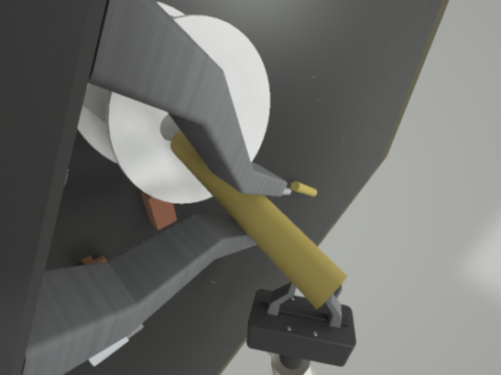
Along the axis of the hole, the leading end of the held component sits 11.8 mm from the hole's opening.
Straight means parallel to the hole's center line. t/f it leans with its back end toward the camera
false

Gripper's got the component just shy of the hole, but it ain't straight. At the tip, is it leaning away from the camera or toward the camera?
Toward

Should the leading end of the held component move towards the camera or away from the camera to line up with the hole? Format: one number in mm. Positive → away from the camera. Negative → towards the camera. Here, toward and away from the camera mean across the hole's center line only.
0.2
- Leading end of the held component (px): (186, 142)
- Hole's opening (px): (175, 128)
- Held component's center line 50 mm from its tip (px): (254, 212)
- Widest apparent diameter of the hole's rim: 31 px
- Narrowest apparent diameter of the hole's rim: 29 px
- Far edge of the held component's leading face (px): (197, 149)
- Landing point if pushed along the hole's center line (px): (171, 133)
